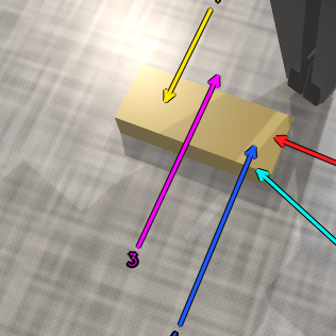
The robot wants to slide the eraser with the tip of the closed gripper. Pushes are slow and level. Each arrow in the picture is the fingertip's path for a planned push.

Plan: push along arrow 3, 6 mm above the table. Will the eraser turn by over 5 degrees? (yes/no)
yes
